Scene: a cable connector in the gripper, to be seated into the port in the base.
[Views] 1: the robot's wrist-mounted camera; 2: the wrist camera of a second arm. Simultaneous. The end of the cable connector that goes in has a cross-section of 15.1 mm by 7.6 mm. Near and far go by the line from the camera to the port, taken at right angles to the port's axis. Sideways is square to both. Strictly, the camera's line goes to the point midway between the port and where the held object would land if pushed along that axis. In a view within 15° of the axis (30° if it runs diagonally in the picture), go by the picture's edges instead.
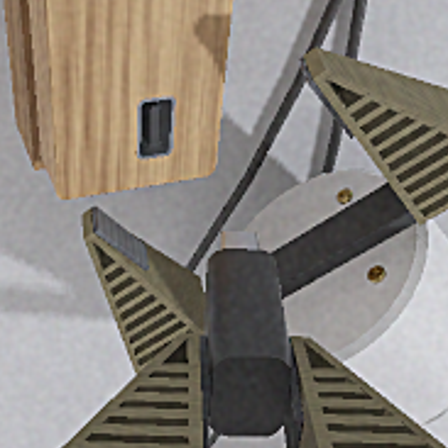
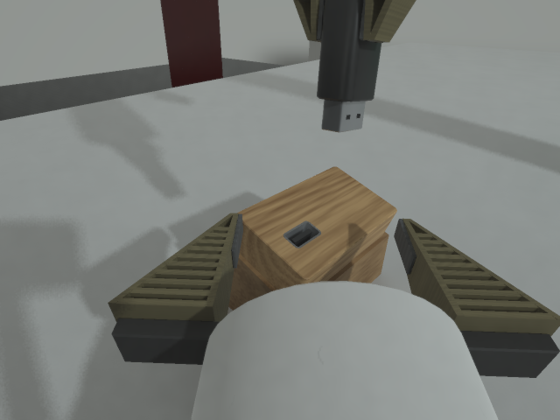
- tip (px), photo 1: [236, 261]
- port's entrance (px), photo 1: [155, 128]
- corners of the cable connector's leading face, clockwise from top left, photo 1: [220, 230], [257, 231], [251, 291], [216, 290]
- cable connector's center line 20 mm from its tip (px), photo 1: [241, 319]
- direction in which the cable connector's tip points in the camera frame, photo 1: [0.03, -0.61, 0.79]
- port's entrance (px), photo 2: [302, 234]
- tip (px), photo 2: [342, 129]
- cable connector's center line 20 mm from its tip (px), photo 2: [349, 66]
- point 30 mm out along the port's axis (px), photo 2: [323, 181]
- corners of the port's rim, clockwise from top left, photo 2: [284, 235], [307, 221], [320, 232], [297, 247]
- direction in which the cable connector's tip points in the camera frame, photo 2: [-0.05, 0.93, 0.38]
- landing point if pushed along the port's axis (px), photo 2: [301, 234]
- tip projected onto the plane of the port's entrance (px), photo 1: [155, 131]
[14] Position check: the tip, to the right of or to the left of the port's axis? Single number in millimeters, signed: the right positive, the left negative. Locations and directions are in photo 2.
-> -0.5
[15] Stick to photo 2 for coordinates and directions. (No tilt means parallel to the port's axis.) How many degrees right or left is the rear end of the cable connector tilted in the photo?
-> 15° left.
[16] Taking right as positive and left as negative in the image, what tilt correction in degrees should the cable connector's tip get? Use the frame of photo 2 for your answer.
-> -15°
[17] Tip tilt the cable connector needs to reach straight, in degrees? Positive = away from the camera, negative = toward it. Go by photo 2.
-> +16°
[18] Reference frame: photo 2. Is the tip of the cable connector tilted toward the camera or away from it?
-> toward
